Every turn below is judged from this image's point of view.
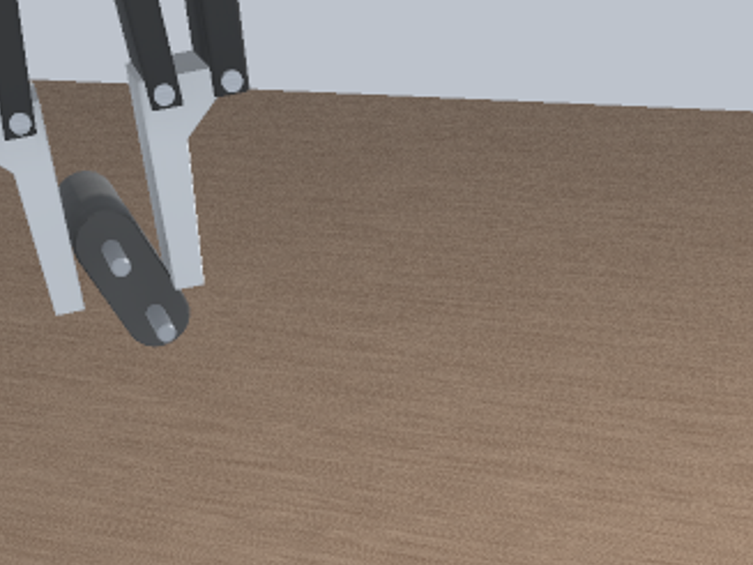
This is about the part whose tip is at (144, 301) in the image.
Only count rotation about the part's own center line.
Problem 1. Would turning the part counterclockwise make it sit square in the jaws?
No
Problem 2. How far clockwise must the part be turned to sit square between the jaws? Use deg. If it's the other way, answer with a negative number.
22.4
